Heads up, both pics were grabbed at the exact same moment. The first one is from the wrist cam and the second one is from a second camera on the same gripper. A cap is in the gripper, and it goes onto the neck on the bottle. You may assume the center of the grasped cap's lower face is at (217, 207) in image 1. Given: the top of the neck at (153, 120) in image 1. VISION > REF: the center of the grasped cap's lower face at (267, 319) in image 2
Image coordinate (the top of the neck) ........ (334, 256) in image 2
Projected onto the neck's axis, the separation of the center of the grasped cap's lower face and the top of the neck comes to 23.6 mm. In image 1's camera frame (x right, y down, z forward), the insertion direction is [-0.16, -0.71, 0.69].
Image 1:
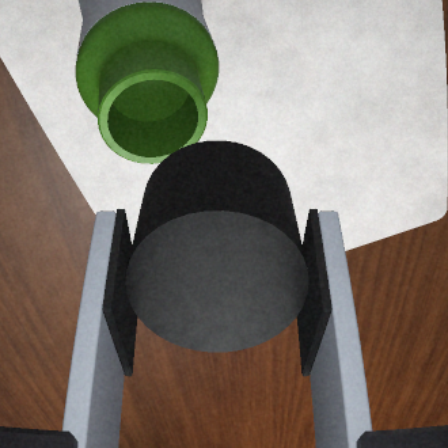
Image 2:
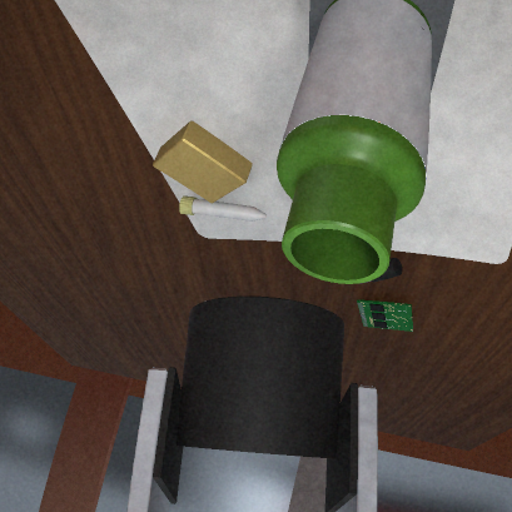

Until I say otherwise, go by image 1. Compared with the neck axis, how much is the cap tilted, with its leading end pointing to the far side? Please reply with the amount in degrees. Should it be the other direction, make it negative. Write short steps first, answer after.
If it were straight, the cap would be seen about 41° from end-on
It's seen about 31° from end-on
Its back end leans 41 - 31 = 10° to the near side, so its leading end points to the far side
Answer: 10
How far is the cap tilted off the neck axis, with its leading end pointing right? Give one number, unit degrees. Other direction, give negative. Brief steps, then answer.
Leading end at (217, 207)
20 mm back along its center line: (217, 266)
If it were straight, that would be at (234, 279)
The difference has a component of 15.2 px left
At about 5.64 px/mm, that's 15.2 / 5.64 = 2.7 mm
Its back end leans asin(2.7 / 20) = 8° that way, so its leading end points right
Answer: 8
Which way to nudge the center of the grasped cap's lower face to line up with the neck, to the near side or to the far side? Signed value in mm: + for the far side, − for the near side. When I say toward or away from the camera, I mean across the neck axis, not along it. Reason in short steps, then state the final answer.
Image 1: leading end at (217, 207), neck at (153, 120)
Image 2: leading end at (267, 319), neck at (334, 256)
Let g be the gap along the axis, d the offset away from image 1's camera, and s the offset to the right in image 1
s ≈ 10.2 mm
In image 1 it looks 19.3 mm out along the axis: 0.51 g + 0.85 d - 0.07 s = 19.3
In image 2 it looks 15.0 mm out along the axis: 0.84 g - 0.55 d + 0.02 s = 15.0
Solving: g = 23.7 mm, d = 9.3 mm
Answer: -9.3
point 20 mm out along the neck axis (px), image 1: (159, 171)
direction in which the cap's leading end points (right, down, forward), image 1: [0.00, -0.60, 0.80]
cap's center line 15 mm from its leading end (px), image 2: (260, 395)
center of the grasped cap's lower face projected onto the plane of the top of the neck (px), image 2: (291, 225)
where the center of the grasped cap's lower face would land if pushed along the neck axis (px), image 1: (201, 144)
